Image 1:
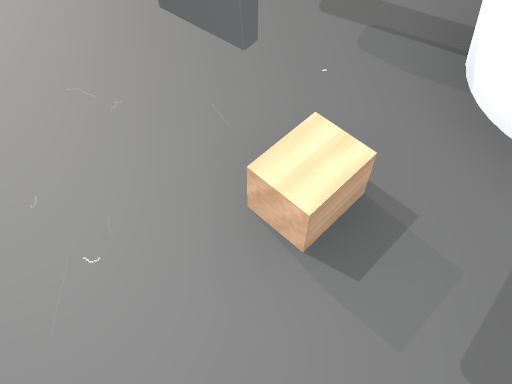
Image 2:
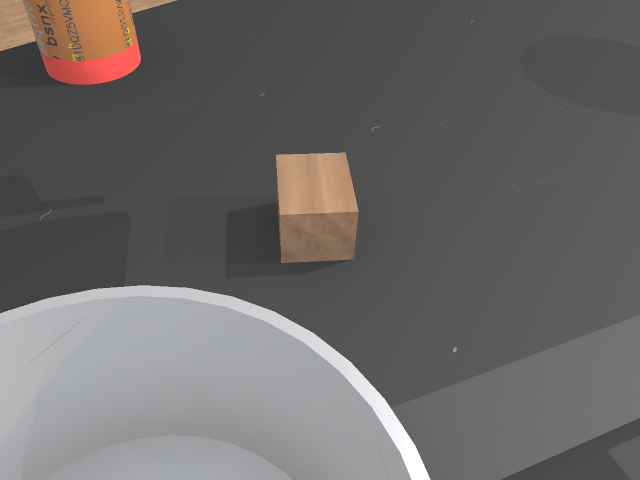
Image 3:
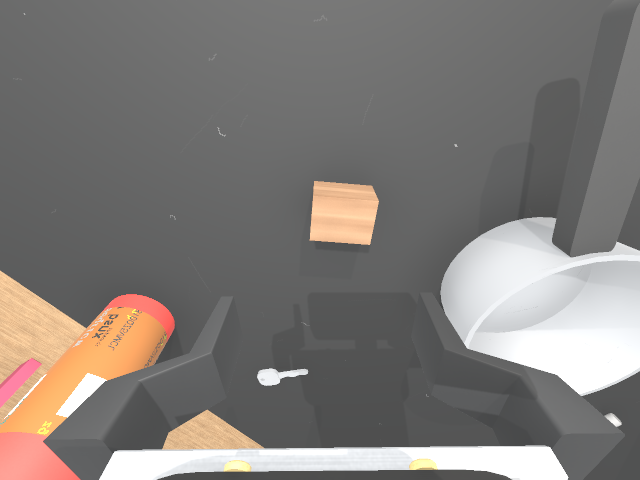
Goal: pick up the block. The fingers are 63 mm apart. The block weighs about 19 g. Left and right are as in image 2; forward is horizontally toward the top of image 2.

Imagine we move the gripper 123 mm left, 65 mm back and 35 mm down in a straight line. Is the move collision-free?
Yes.
